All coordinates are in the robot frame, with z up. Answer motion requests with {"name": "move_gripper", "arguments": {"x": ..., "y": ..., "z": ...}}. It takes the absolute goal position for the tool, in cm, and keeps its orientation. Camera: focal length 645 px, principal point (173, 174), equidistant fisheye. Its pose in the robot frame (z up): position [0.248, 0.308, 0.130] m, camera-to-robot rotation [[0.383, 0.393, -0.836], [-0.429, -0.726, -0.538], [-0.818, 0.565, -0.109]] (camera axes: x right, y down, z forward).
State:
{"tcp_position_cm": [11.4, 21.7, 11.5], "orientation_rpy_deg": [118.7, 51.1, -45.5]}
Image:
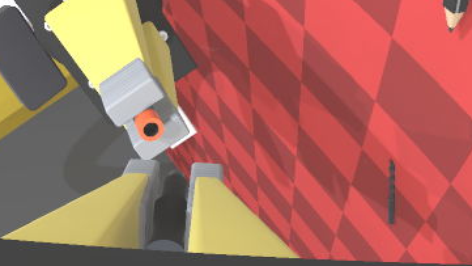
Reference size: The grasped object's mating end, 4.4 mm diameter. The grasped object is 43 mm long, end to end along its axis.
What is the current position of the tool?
[11.4, 21.7, 11.5]

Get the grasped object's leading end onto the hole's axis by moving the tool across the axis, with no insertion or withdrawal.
{"name": "move_gripper", "arguments": {"x": 11.4, "y": 22.0, "z": 11.6}}

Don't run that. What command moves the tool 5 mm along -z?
{"name": "move_gripper", "arguments": {"x": 11.4, "y": 21.7, "z": 11.0}}
